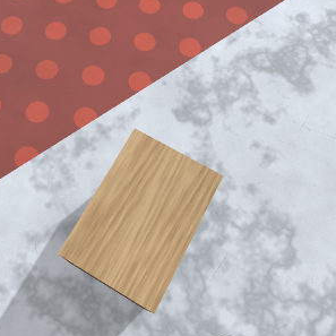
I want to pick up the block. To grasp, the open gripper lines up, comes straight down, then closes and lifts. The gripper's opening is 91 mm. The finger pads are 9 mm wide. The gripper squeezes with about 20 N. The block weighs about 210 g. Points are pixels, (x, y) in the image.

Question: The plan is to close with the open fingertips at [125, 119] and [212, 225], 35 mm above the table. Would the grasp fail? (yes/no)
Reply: yes
